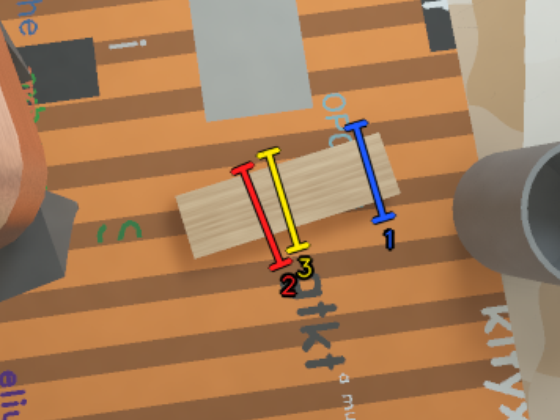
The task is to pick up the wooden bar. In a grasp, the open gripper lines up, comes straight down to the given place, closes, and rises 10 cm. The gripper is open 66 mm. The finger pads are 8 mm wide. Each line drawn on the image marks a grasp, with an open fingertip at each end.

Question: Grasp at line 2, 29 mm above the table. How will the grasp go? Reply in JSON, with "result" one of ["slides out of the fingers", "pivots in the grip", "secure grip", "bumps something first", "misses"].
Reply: {"result": "misses"}
